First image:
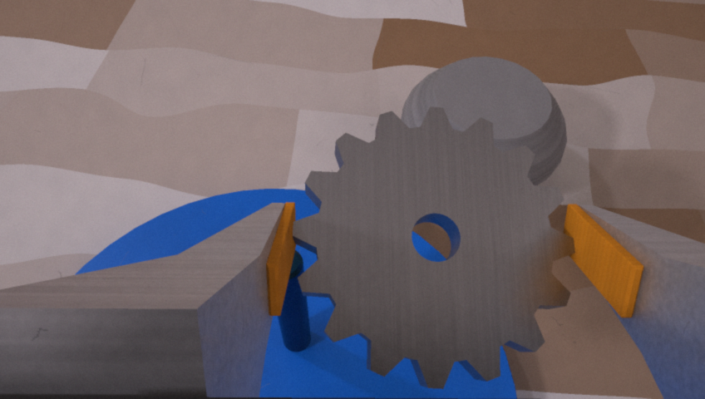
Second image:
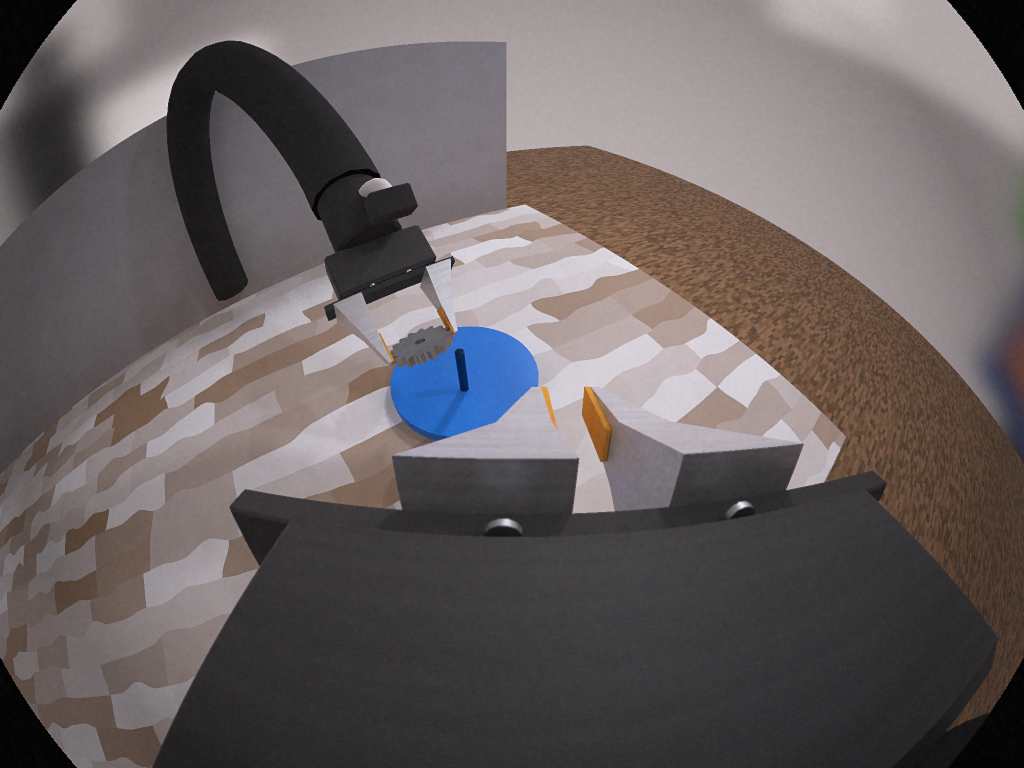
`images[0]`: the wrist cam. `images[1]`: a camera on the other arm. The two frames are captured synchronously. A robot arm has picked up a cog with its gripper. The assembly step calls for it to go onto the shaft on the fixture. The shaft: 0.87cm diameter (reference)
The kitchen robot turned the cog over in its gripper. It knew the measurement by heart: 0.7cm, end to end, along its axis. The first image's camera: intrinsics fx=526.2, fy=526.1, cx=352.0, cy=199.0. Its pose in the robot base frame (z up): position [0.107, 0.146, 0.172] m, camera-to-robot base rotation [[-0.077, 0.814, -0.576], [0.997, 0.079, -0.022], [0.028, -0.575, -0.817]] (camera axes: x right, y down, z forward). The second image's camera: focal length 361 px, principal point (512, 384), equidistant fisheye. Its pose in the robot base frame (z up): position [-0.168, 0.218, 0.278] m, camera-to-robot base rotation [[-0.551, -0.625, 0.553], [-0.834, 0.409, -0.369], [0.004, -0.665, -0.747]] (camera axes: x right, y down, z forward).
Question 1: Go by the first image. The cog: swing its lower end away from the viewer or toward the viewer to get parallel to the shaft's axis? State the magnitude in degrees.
Toward, 19.0°
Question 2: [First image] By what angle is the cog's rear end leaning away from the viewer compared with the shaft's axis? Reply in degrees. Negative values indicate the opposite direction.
-19.0
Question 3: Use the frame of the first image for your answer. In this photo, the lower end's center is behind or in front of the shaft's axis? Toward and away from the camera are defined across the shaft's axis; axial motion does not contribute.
In front
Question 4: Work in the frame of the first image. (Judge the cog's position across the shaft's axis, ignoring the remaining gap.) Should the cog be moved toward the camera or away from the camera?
away from the camera
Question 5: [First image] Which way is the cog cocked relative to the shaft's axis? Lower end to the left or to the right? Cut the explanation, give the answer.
Left
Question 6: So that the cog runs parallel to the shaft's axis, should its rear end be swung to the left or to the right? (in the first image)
Left
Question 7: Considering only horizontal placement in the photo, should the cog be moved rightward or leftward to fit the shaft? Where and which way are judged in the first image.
It should be moved leftward.
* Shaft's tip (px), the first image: (284, 261)
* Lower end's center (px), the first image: (428, 244)
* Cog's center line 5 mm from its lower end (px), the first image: (433, 239)
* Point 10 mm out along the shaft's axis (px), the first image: (280, 239)
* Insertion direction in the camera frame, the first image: [-0.03, 0.58, 0.82]
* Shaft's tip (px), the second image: (459, 351)
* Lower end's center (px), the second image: (422, 349)
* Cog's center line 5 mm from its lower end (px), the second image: (420, 344)
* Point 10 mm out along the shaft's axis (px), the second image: (458, 342)
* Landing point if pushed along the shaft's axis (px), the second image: (426, 363)
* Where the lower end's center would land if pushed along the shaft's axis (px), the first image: (417, 281)
